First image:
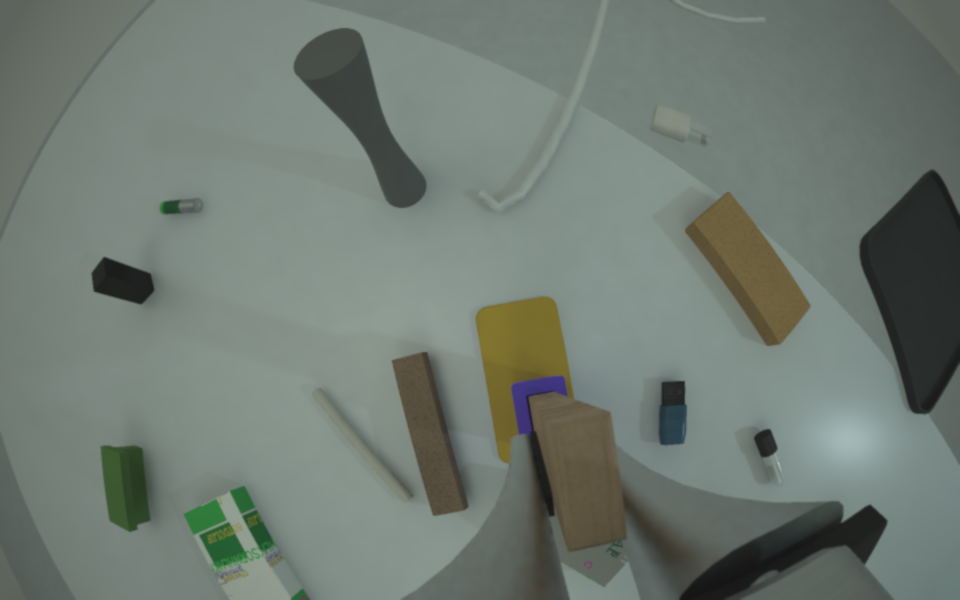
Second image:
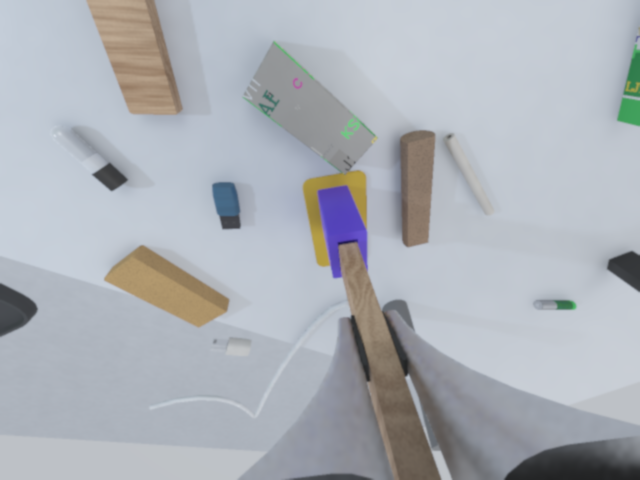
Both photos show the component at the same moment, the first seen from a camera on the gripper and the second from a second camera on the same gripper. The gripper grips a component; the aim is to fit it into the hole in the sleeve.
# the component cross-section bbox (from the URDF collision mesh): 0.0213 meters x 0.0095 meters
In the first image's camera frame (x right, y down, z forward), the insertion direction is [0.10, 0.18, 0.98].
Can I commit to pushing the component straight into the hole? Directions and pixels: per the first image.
Yes. It's lined up and straight, so slide it straight in.
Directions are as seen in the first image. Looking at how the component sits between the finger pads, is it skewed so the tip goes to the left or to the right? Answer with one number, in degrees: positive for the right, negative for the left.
1
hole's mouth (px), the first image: (544, 422)
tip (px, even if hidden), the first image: (545, 422)
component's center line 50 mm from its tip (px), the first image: (561, 445)
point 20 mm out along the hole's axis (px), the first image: (549, 428)
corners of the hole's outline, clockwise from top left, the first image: (525, 395), (553, 390), (562, 448), (535, 453)
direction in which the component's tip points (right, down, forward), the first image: [0.10, 0.18, 0.98]
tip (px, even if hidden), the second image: (348, 257)
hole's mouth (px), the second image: (348, 256)
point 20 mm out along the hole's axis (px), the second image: (357, 285)
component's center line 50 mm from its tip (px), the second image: (375, 350)
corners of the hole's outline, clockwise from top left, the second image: (337, 242), (357, 238), (359, 268), (340, 271)
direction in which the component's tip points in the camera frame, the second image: [-0.10, -0.61, 0.79]
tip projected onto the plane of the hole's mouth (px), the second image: (348, 256)
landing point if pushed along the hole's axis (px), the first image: (545, 421)
